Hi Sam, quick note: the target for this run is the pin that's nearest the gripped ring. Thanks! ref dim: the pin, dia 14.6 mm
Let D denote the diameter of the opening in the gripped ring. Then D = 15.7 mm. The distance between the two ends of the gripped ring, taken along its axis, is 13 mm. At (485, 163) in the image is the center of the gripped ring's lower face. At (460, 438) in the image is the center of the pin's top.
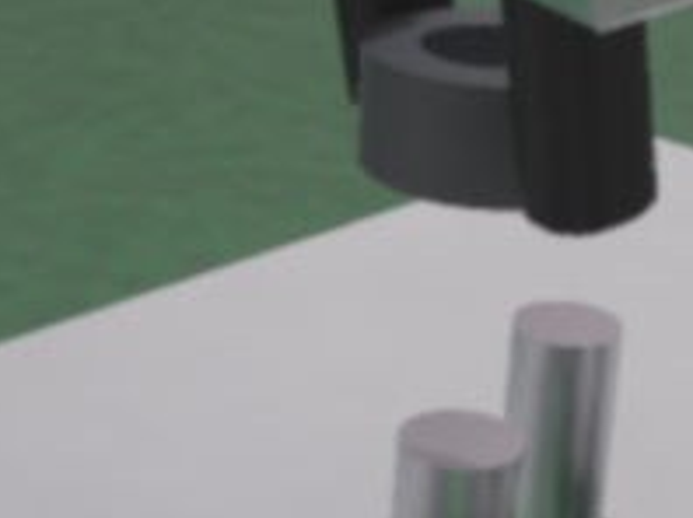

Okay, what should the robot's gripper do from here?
It's lined up and straight, so slide it straight on.
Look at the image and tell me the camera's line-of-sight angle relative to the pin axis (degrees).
63°
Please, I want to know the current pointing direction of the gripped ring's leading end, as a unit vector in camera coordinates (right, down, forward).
[-0.05, 0.92, 0.39]
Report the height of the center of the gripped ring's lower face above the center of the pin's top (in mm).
33.1 mm
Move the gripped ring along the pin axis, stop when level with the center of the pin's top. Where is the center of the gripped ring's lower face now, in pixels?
(463, 439)
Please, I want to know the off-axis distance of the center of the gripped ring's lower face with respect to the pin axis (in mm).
0.3 mm
